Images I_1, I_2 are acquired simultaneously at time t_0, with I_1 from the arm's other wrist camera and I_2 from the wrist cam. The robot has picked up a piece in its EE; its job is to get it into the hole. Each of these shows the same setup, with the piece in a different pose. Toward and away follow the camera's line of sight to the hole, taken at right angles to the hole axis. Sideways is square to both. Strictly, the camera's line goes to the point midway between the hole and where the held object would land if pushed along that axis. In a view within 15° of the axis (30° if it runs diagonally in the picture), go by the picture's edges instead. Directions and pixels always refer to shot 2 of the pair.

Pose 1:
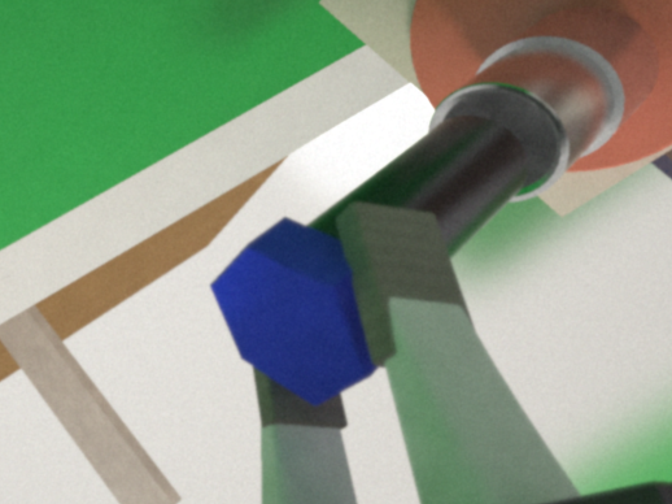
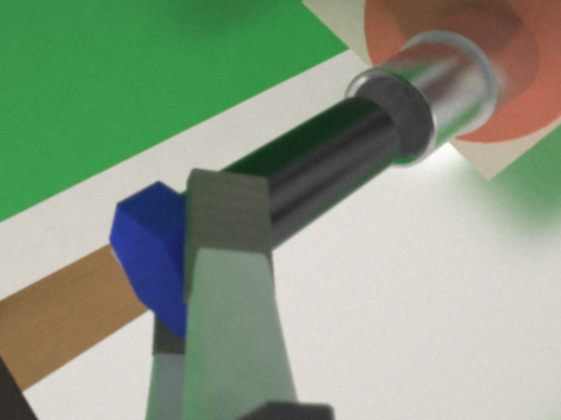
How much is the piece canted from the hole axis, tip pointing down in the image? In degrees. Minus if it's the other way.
0

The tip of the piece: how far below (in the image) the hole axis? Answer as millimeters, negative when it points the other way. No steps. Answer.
0.0

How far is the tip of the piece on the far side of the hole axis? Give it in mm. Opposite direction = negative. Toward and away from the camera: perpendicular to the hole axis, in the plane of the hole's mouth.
0.0

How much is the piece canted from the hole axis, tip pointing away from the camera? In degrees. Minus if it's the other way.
0

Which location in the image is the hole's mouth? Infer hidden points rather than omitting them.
[385, 120]

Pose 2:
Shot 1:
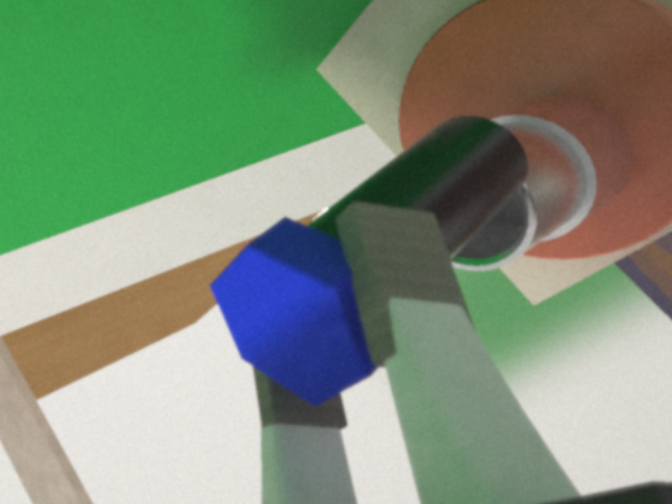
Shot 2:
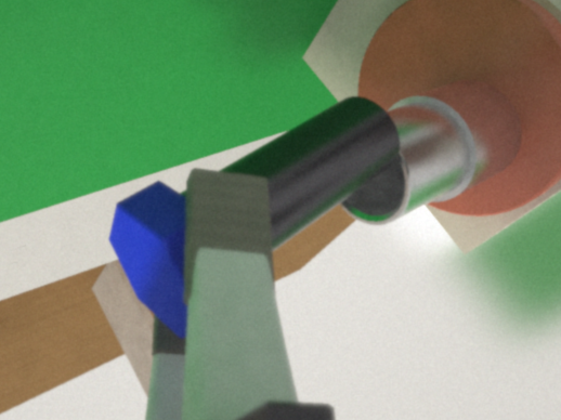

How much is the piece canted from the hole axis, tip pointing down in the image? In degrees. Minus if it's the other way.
-9

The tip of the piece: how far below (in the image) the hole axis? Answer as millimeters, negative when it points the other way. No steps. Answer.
-10.9

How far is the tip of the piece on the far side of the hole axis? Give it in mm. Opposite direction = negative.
-8.0

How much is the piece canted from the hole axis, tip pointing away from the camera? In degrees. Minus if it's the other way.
-3

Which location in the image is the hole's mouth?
[363, 175]
